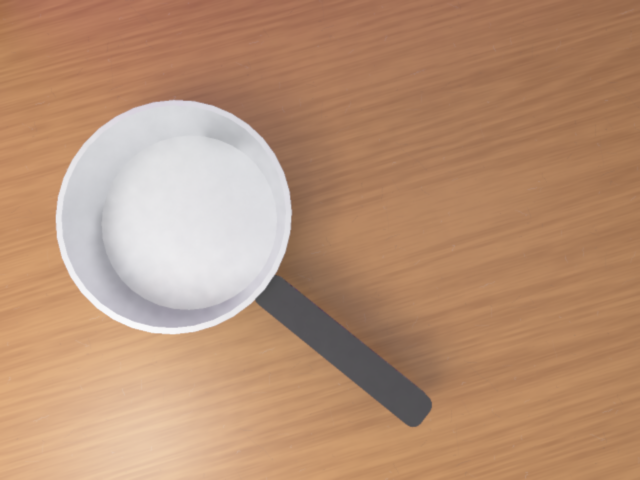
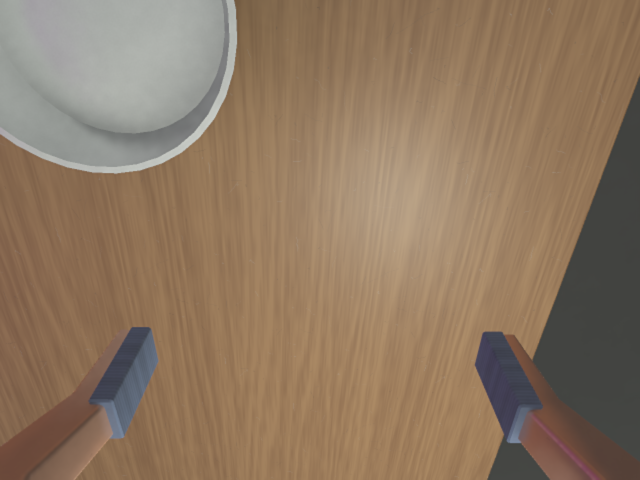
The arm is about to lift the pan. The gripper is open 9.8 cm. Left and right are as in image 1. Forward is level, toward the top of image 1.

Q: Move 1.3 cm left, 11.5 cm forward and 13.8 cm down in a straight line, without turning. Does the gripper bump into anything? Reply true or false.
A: true
